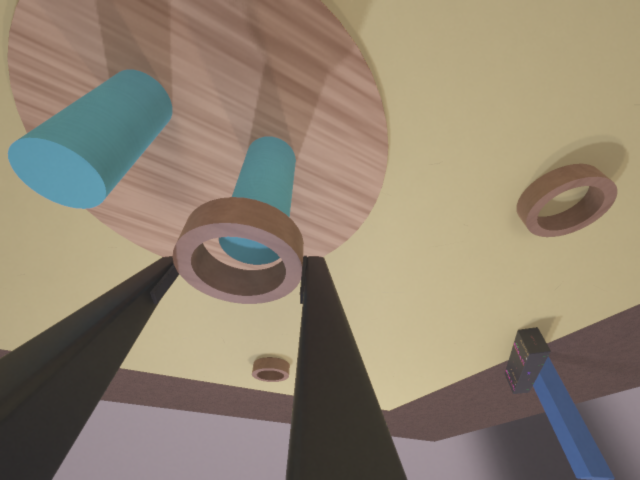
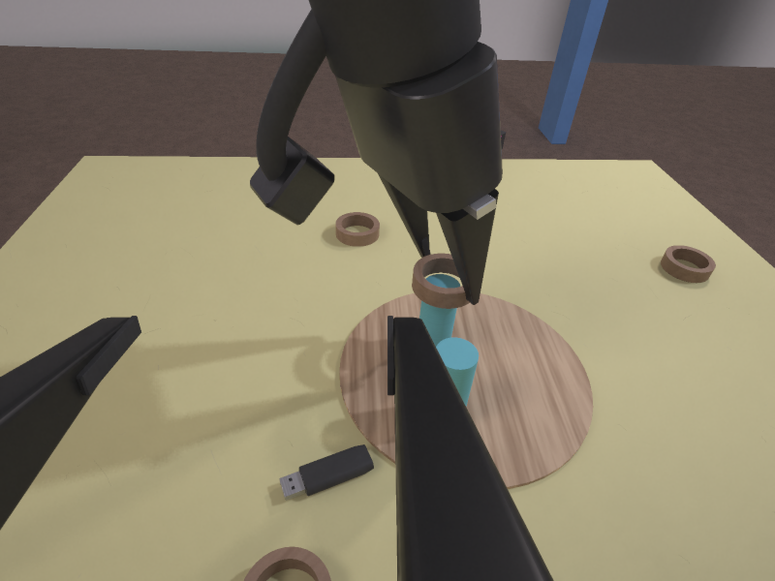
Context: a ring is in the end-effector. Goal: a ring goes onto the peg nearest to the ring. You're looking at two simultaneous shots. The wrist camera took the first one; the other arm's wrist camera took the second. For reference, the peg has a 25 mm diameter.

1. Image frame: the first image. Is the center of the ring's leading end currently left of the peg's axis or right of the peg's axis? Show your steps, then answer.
Leading end at x=245, y=243, peg at x=252, y=243
Gap along the axis ≈ 0.2 mm
Pushed straight on, it lands at x=246, y=242
Its miss has a component of 6.8 px left
Scale that way ≈ 2.76 px/mm
Offset = 6.8 / 2.76 = 2.5 mm
Final answer: left
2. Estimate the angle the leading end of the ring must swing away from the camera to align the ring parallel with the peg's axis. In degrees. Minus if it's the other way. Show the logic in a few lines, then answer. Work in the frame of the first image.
If it were straight, the ring would be seen about 48° from end-on
It's seen about 48° from end-on
Its back end leans 48 - 48 = 0°
Final answer: 0
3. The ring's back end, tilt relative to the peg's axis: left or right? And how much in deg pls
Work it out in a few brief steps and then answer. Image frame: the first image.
Leading end at x=245, y=243
10 mm back along its center line: x=240, y=263
If it were straight, that would be at x=240, y=263
The difference has a component of 0.0 px right
At about 2.96 px/mm, that's 0.0 / 2.96 = 0.0 mm
Its back end leans asin(0.0 / 10) = 0° that way
Final answer: 0°
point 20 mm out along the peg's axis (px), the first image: x=242, y=288
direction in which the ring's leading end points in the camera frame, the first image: [0.00, -0.71, 0.70]
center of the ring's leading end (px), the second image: x=443, y=287
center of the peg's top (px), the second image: x=442, y=285
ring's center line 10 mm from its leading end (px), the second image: x=445, y=275
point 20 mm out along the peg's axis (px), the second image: x=445, y=261
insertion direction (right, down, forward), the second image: [-0.05, 0.76, 0.64]
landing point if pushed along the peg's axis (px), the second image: x=443, y=287
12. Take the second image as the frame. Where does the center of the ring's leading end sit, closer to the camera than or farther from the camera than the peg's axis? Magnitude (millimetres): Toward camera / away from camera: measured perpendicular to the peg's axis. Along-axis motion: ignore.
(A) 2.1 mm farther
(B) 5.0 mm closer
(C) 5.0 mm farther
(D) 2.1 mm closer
D
